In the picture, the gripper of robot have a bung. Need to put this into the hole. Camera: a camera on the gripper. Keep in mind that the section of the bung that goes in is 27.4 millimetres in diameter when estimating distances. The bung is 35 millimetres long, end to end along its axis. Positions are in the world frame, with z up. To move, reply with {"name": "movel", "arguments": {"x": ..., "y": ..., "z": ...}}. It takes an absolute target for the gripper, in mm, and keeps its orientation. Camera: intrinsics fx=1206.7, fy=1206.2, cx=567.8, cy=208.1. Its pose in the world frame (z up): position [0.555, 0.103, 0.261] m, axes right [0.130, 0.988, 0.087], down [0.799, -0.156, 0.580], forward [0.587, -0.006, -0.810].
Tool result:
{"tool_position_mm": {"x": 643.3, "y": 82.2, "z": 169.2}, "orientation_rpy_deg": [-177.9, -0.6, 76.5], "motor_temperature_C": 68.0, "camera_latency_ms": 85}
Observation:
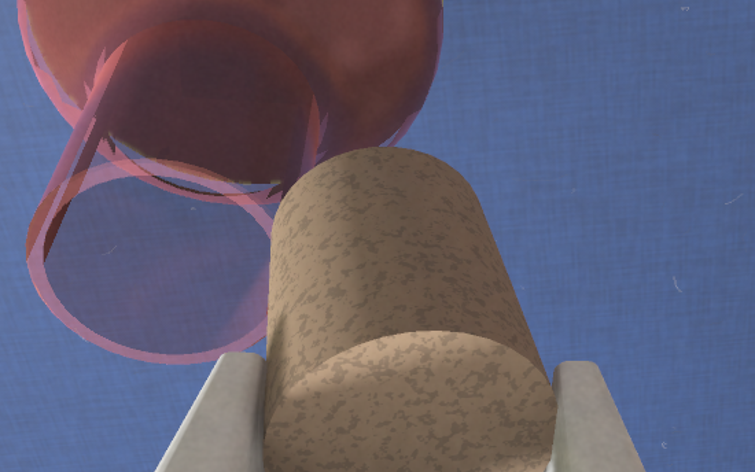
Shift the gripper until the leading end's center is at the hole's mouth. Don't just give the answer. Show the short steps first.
Now at {"x": 643.3, "y": 82.2, "z": 169.2}
Move by {"x": 1.9, "y": -27.8, "z": -2.9}
x: 643.3 + 1.9 = 645.2
y: 82.2 - 27.8 = 54.4
z: 169.2 - 2.9 = 166.3
So: {"name": "movel", "arguments": {"x": 645.2, "y": 54.4, "z": 166.3}}
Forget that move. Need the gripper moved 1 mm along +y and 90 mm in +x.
{"name": "movel", "arguments": {"x": 733.3, "y": 83.2, "z": 169.2}}
